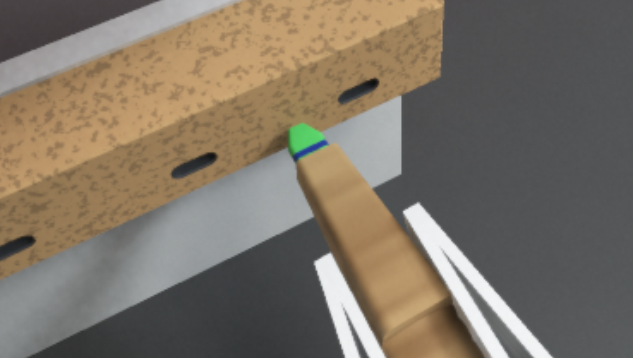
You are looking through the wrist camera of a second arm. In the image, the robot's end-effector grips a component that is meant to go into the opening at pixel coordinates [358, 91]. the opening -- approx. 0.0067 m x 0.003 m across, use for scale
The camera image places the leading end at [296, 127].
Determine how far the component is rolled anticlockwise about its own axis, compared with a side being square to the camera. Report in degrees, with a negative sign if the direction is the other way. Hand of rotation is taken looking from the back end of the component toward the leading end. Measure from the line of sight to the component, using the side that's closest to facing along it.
-15
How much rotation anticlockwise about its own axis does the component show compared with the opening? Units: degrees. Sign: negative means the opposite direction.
-3
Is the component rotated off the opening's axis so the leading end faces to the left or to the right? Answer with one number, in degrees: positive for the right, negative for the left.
-2
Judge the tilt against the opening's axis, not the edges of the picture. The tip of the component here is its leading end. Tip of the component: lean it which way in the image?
Right
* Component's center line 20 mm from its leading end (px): [359, 231]
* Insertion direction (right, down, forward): [-0.46, -0.65, 0.60]
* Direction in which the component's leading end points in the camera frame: [-0.50, -0.65, 0.58]
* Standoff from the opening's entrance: 0.8 mm
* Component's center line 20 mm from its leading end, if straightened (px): [353, 232]
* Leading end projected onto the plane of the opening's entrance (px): [293, 123]
